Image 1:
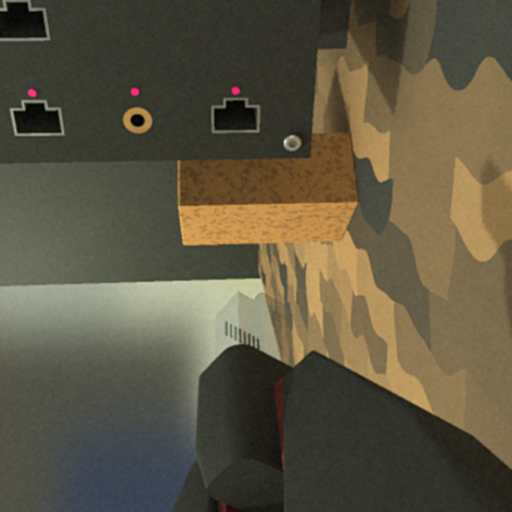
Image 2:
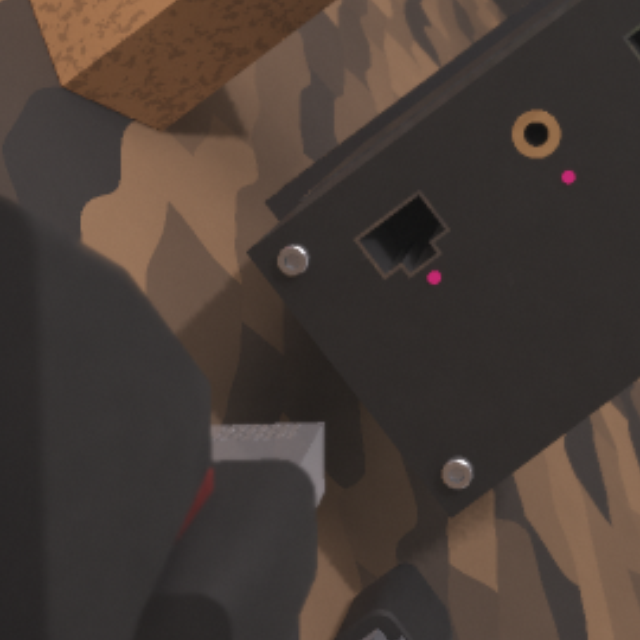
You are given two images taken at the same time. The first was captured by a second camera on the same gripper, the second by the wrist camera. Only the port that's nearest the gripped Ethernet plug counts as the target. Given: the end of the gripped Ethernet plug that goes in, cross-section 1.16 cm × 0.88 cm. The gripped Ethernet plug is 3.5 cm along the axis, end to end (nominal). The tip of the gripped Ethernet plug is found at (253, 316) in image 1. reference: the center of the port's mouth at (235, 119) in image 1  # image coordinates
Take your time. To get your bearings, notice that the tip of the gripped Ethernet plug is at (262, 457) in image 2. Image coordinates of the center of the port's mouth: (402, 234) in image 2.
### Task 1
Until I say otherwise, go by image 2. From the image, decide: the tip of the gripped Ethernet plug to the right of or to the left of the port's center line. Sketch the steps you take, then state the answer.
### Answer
Tip at (262, 457), port at (402, 234)
Gap along the axis ≈ 81.2 mm
Pushed straight in, it lands at (407, 238)
Its miss has a component of 5.4 px to the right
Scale that way ≈ 6.33 px/mm
Offset = 5.4 / 6.33 = 0.9 mm
Answer: right
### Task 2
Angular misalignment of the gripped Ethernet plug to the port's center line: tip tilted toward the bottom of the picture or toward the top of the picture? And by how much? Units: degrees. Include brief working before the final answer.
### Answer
Tip at (262, 457)
30 mm back along its center line: (156, 628)
If it were straight, that would be at (144, 636)
The difference has a component of 8.0 px toward the top of the picture
At about 13.72 px/mm, that's 8.0 / 13.72 = 0.6 mm
Its tail end leans asin(0.6 / 30) = 1° that way, so its tip points toward the bottom of the picture
Answer: down, 1 degree
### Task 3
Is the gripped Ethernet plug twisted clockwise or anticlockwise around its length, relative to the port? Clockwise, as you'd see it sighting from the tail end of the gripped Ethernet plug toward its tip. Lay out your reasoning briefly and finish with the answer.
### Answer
Across its tip, its midline runs from (200, 459) to (324, 455)
Matched to the port, that would run from (213, 494) to (311, 420)
So it's rolled about 36° clockwise
Answer: clockwise
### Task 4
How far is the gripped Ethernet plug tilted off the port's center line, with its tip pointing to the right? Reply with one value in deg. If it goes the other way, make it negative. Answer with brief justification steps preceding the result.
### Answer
Tip at (262, 457)
30 mm back along its center line: (156, 628)
If it were straight, that would be at (144, 636)
The difference has a component of 12.4 px to the right
At about 14.03 px/mm, that's 12.4 / 14.03 = 0.9 mm
Its tail end leans asin(0.9 / 30) = 2° that way, so its tip points to the left
Answer: -2
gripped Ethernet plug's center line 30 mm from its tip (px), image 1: (259, 460)
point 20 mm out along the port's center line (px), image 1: (239, 154)
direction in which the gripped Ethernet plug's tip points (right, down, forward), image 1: [-0.04, -0.55, 0.83]
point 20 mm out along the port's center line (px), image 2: (377, 270)
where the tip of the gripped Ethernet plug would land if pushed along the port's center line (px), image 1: (234, 115)
